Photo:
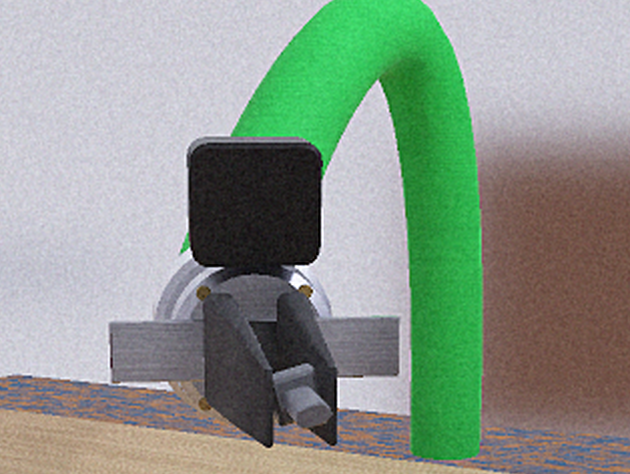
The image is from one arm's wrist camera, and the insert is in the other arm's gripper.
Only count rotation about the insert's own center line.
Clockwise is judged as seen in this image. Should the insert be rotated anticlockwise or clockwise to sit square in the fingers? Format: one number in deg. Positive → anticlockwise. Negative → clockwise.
-16
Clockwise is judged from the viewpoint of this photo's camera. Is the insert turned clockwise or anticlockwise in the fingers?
Anticlockwise
